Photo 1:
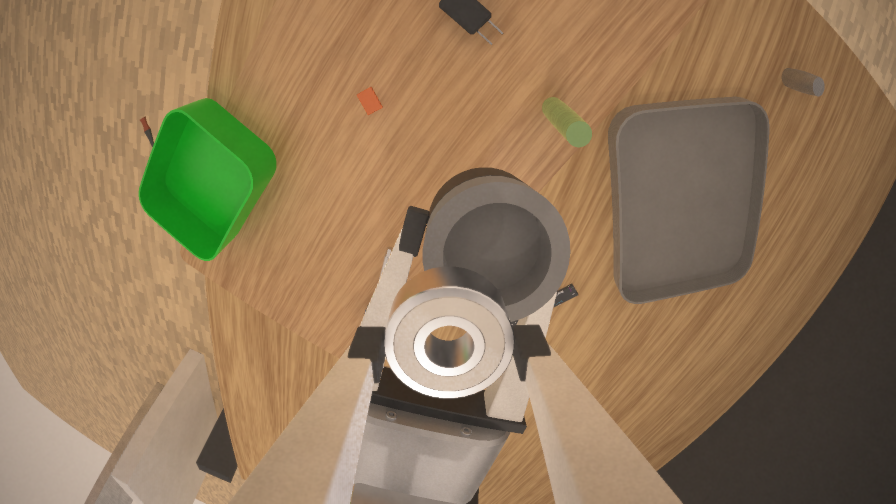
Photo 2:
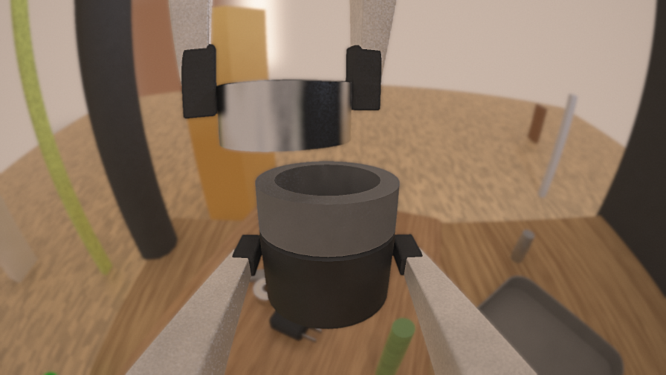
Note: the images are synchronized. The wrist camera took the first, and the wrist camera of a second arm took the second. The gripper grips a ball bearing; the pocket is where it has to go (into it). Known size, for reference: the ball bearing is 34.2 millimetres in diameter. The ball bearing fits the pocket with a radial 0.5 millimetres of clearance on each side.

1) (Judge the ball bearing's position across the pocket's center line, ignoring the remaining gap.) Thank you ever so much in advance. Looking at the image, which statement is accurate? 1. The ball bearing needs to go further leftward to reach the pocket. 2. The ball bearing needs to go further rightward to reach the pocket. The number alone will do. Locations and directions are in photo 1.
2

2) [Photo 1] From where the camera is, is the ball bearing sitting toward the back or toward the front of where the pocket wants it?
back
